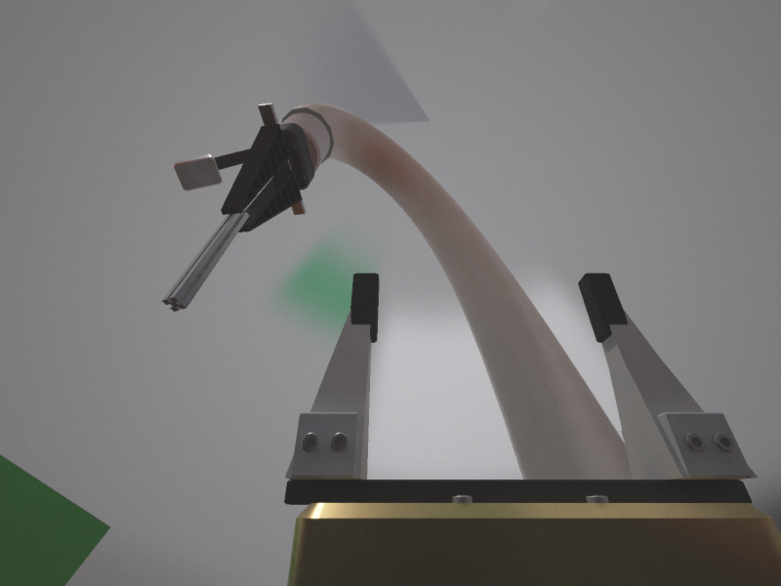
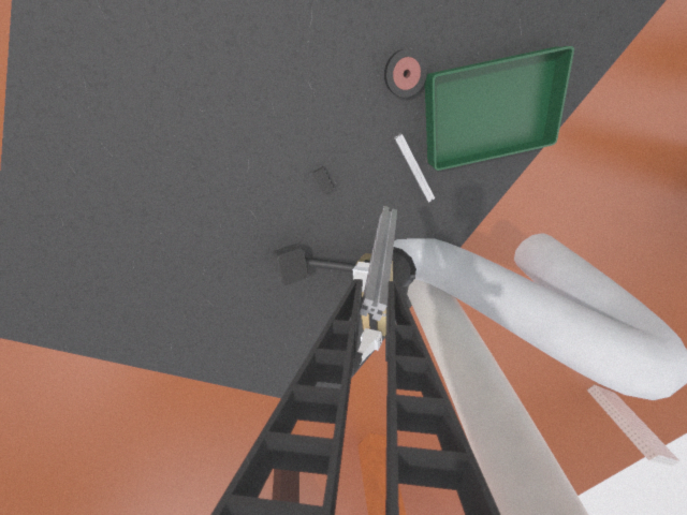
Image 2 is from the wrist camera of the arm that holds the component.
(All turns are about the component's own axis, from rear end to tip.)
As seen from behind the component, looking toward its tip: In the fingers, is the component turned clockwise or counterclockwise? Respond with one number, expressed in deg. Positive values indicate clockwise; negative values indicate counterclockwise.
15

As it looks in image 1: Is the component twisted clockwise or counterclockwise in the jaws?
Counterclockwise

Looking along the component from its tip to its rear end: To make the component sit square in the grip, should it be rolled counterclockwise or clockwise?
Clockwise

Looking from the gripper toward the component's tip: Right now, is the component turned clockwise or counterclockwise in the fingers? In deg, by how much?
15° clockwise
